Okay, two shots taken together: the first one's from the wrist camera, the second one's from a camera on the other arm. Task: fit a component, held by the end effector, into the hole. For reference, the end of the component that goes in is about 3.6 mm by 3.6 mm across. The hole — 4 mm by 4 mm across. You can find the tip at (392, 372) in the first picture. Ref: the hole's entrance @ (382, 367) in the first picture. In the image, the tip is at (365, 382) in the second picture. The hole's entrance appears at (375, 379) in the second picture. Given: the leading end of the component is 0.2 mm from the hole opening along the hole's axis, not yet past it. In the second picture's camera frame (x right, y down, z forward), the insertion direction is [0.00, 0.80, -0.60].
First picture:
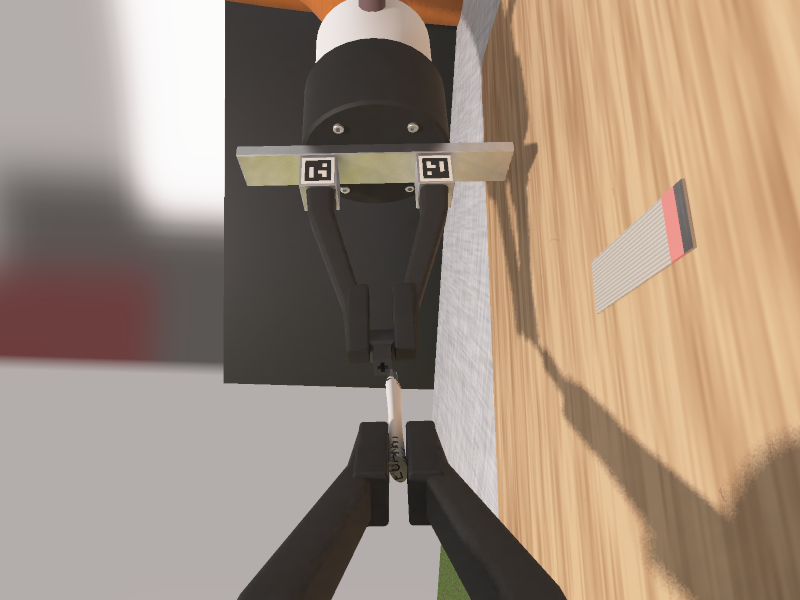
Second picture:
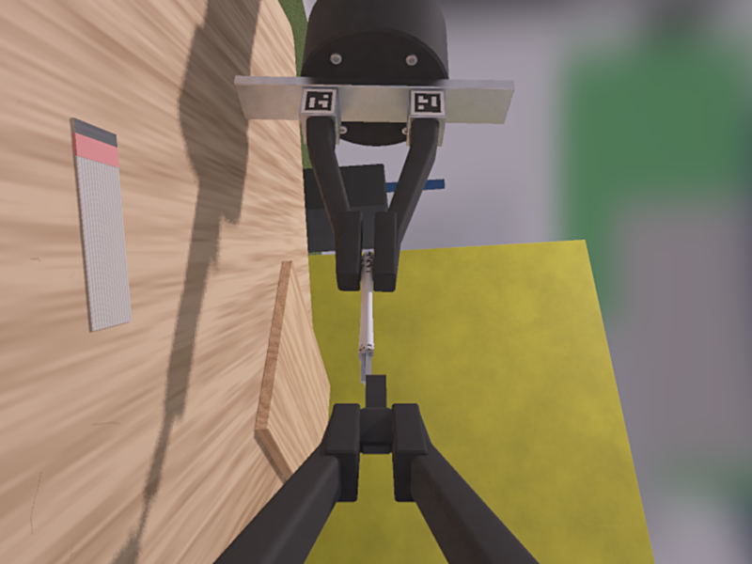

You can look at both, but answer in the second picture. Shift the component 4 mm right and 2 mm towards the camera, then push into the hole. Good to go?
Not yet. Roll the component 12 degrees clockwise, as seen from its back end. Then make that move, and push it straight in.
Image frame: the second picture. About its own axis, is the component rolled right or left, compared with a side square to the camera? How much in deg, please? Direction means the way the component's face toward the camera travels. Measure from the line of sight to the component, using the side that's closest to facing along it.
Hard to tell from this view: probably between 13 degrees left and 32 degrees right. I'd look again from closer, or from another side.
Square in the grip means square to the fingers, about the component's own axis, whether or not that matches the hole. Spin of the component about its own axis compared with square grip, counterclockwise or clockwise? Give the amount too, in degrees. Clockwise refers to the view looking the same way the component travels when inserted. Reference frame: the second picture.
Hard to tell from this view: probably between 2 degrees clockwise and 27 degrees counterclockwise. I'd look again from closer, or from another side.
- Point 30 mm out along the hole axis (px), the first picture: (384, 412)
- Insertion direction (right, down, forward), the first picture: [-0.04, -0.38, 0.92]
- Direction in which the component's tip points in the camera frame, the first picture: [-0.04, -0.38, 0.92]
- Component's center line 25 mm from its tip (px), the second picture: (366, 320)
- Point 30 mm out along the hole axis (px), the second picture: (375, 306)
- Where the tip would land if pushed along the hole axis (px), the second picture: (365, 382)
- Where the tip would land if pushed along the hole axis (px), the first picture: (392, 372)
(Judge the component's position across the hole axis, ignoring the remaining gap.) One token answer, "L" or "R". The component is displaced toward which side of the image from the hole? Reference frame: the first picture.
R
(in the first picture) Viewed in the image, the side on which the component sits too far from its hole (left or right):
Right
